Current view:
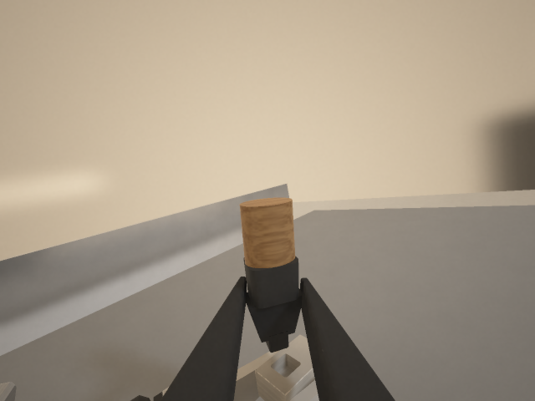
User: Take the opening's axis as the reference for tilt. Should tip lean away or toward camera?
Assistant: toward
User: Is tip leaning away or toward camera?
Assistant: away
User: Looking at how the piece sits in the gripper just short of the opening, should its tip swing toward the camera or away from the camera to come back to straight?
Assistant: Its tip should swing 5° toward the camera.
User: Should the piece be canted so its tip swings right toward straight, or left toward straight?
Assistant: Right
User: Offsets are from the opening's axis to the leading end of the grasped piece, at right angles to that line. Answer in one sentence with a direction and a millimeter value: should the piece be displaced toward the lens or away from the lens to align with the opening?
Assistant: It should be displaced 10 mm toward the lens.
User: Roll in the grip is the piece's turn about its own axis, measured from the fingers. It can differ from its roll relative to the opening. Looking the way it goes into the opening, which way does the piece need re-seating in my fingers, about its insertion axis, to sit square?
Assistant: Clockwise
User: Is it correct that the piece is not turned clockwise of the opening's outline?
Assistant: No
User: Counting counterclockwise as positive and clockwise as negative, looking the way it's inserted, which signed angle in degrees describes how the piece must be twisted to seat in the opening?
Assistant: 24°
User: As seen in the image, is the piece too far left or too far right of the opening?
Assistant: Too far left
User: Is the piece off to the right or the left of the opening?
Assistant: It's off to the left.
